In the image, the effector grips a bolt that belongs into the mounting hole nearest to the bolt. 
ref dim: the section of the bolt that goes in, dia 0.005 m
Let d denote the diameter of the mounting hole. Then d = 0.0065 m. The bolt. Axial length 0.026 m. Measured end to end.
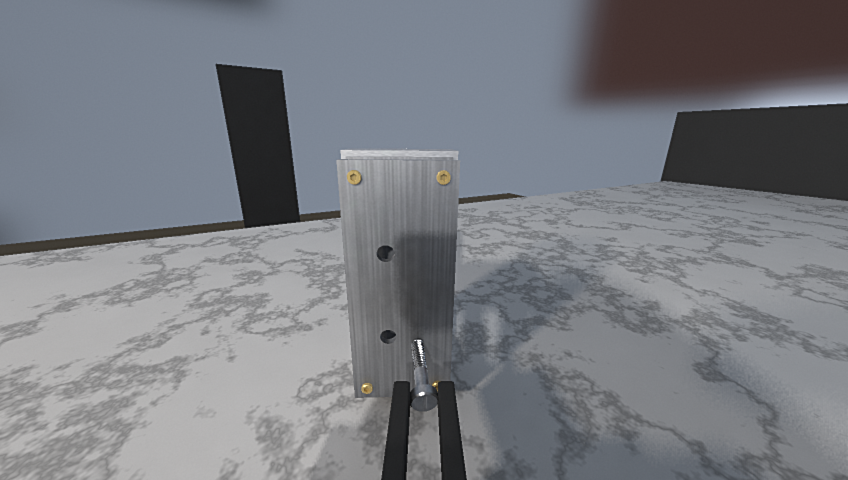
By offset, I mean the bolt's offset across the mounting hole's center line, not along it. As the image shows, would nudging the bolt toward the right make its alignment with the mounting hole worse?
Yes
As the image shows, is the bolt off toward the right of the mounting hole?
Yes
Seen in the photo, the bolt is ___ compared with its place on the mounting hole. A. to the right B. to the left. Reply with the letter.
A
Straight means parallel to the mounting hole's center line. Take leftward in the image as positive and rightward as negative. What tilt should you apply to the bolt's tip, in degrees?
-4°
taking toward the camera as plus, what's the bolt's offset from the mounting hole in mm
-2.1 mm
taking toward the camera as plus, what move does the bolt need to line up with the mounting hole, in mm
+2.1 mm
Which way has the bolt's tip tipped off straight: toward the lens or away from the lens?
Toward the lens, by 9°.
